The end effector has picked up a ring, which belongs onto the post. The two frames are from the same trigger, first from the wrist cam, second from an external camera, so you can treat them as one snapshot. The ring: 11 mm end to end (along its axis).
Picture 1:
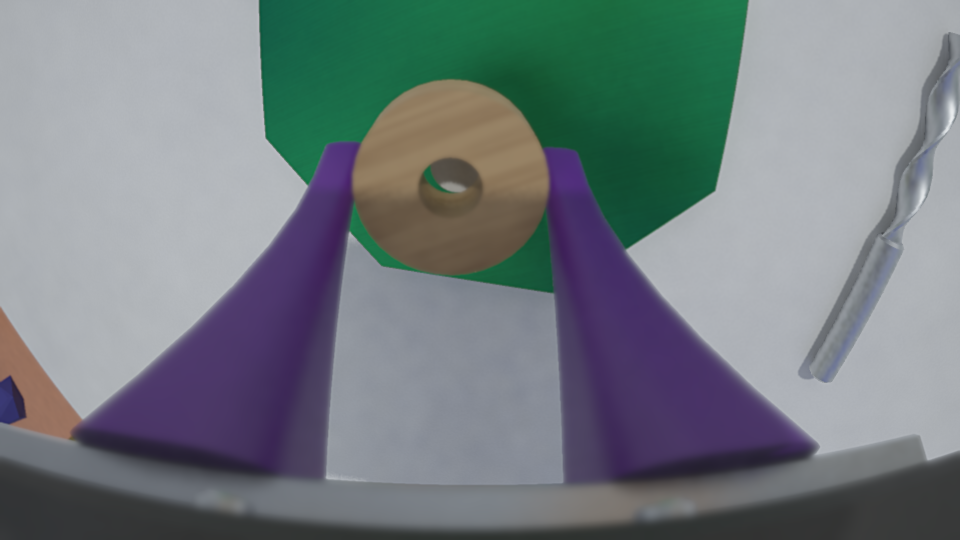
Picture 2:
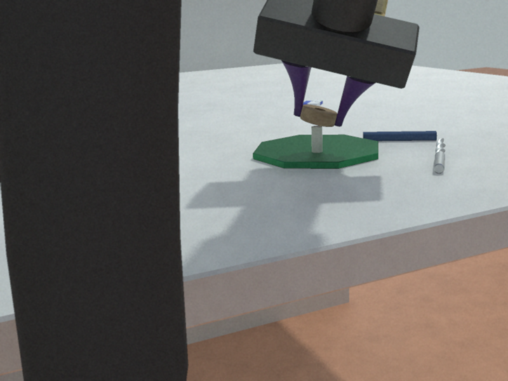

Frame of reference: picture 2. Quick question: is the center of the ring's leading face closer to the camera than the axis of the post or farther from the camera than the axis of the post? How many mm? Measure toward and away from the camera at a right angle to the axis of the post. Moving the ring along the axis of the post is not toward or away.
Farther, 1.4 mm
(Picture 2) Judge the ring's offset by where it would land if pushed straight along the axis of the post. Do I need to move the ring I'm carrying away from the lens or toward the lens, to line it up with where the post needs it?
I need to move it toward the lens.
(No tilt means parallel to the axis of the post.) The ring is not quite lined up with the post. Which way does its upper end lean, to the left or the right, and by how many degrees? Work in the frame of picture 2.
To the right, 15°
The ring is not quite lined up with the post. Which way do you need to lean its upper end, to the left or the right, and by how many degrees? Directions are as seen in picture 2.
To the left, 15°
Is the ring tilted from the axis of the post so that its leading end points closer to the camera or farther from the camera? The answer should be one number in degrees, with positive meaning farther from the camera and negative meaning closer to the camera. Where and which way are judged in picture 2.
1
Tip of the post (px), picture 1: (455, 167)
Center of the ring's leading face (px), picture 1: (451, 166)
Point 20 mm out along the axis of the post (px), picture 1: (421, 207)
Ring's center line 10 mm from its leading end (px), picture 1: (450, 185)
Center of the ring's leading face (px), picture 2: (317, 121)
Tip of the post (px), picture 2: (316, 126)
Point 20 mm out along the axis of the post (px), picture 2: (316, 103)
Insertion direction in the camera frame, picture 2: [0.04, 0.96, 0.28]
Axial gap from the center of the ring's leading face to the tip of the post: 3.9 mm
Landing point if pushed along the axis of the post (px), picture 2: (317, 126)
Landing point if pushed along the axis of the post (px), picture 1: (456, 160)
